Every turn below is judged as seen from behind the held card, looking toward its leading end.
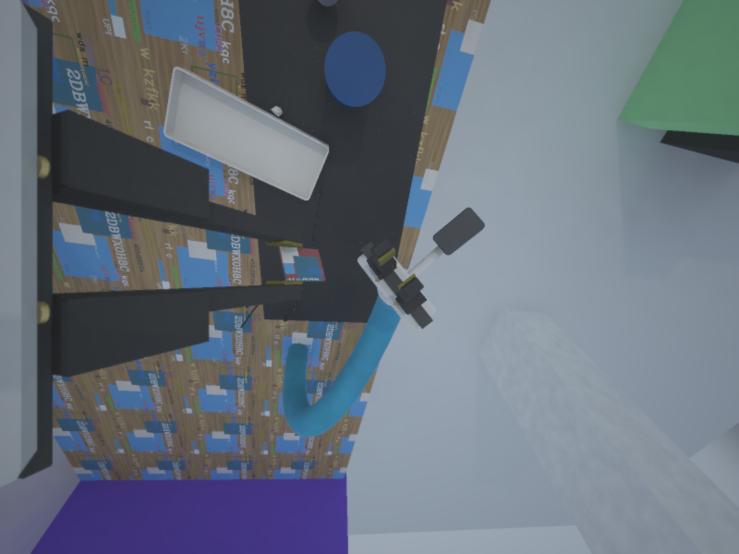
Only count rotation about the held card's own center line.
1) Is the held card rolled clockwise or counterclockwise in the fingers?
counterclockwise
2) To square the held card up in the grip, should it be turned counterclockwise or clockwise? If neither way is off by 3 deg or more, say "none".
clockwise
